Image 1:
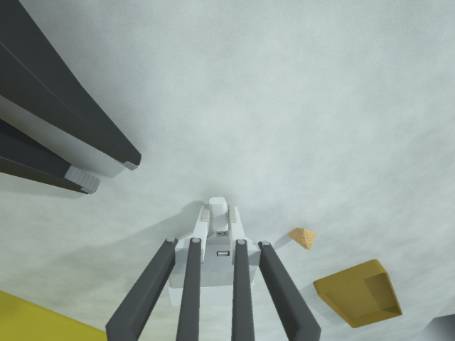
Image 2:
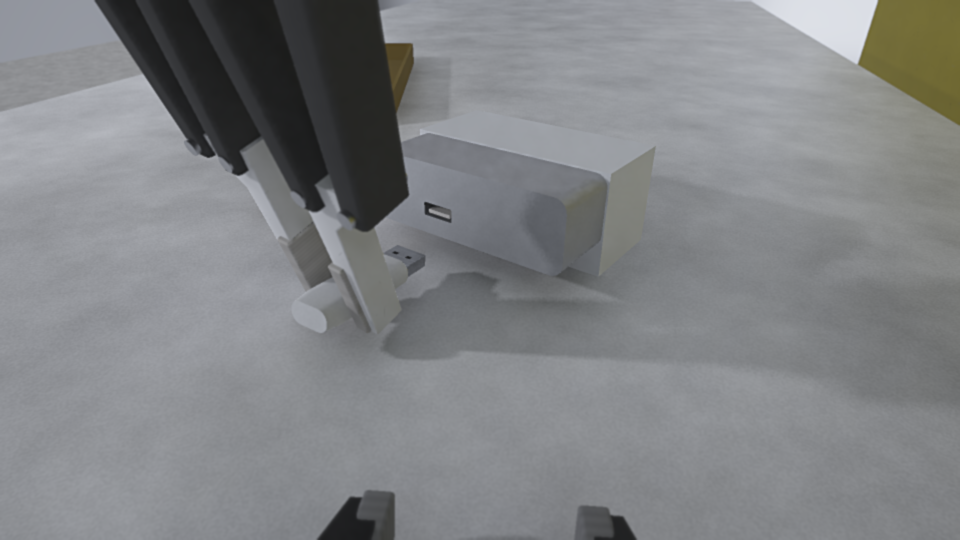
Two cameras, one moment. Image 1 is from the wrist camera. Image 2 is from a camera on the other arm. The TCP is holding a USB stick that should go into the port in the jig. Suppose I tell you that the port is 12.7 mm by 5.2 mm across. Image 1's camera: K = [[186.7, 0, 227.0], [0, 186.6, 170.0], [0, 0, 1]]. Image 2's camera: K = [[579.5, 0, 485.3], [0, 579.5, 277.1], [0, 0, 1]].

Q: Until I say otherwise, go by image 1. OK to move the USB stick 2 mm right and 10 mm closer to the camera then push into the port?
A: Not yet. Swing the USB stick's rear end 8 degrees right and 6 degrees farther from the camera, pivoting on its tip. Twist it 4 degrees counterclockwise, as seen from its rear end. Then make that move, and push it straight in.
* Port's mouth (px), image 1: (223, 253)
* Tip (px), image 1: (222, 234)
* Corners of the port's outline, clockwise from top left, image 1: (216, 251), (229, 250), (229, 255), (216, 256)
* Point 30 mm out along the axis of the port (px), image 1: (224, 234)
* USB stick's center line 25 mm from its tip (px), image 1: (220, 219)
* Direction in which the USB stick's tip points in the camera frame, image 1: [0.07, 0.77, 0.64]
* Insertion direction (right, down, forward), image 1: [-0.07, 0.82, 0.57]
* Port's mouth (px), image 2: (437, 212)
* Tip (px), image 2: (411, 255)
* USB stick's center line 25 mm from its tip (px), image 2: (365, 282)
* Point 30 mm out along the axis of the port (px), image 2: (376, 242)
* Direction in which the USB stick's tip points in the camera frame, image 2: [0.47, -0.37, 0.80]
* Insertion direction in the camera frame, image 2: [0.59, -0.40, 0.70]
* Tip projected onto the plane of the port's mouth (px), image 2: (440, 239)
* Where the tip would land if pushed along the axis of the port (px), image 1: (221, 243)
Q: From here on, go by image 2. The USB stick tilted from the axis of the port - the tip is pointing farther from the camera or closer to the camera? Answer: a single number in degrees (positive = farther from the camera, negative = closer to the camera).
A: +10
